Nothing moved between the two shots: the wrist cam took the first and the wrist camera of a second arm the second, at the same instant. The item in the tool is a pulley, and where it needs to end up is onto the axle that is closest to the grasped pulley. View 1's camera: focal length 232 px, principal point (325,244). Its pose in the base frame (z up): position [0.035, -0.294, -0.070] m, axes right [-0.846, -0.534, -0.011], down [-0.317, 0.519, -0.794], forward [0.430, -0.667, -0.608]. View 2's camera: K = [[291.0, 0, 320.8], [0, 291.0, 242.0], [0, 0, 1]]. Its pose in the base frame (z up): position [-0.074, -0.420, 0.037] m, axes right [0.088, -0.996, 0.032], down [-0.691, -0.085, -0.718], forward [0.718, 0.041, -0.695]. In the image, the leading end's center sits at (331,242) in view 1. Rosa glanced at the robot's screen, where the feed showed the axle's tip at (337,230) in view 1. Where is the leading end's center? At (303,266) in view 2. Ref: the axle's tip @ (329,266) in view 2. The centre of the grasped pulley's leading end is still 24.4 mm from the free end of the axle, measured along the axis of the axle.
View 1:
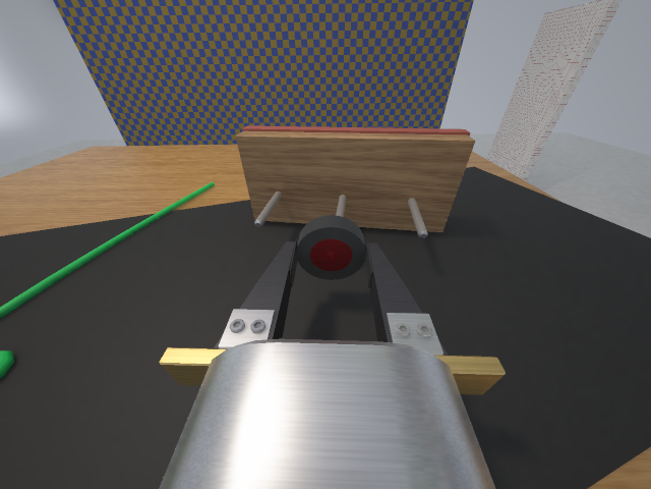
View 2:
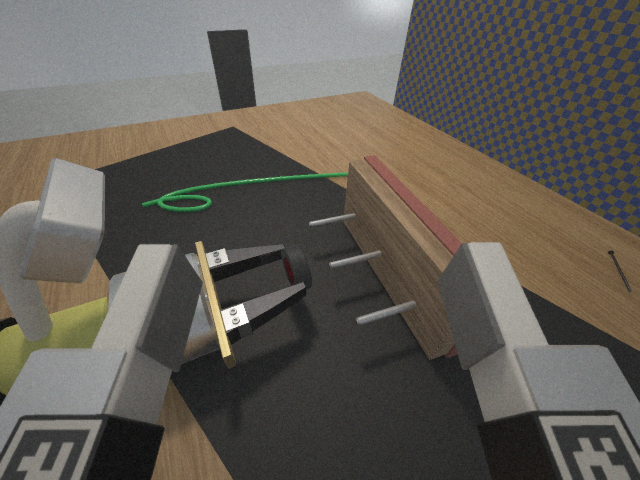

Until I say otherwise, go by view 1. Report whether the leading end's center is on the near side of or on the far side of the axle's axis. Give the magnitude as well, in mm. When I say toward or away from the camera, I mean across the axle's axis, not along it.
near side, 6.6 mm
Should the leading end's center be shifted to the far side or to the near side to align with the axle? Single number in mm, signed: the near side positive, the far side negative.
-6.6
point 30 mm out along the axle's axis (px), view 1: (332,256)
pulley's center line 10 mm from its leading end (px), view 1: (331,252)
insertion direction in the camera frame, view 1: [0.14, -0.60, 0.79]
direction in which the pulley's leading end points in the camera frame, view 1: [0.03, -0.62, 0.78]
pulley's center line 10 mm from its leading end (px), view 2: (292,269)
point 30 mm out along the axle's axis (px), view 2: (297,273)
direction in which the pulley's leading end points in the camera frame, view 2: [0.90, -0.29, 0.32]
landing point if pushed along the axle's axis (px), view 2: (328,260)
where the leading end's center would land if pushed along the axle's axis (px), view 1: (335,221)
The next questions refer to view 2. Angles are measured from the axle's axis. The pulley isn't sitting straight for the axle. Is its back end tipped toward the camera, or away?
Toward
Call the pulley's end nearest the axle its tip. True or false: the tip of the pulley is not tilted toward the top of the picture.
False
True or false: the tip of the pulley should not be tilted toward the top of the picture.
True
